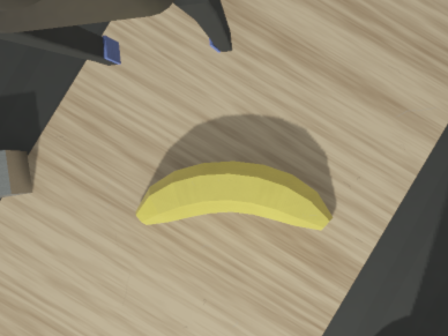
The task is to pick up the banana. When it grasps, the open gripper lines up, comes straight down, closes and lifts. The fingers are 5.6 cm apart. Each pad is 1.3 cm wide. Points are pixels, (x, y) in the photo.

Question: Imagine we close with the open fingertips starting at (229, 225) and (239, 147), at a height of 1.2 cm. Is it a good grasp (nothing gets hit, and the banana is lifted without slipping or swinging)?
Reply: Yes
